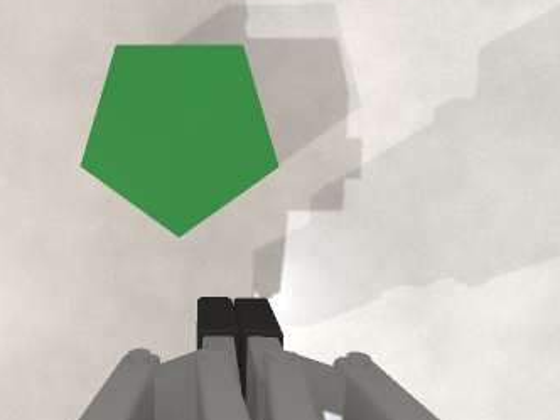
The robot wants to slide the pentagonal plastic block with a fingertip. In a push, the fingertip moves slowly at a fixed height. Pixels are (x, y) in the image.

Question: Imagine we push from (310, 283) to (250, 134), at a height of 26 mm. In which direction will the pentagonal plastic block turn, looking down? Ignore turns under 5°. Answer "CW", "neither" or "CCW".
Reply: CCW
